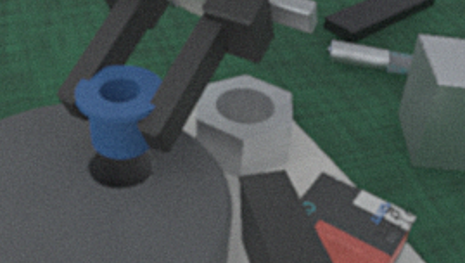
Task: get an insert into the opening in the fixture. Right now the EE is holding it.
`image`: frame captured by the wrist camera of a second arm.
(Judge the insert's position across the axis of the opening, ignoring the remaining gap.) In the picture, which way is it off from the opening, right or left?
right

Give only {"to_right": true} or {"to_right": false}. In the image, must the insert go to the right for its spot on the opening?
{"to_right": false}

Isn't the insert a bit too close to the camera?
No
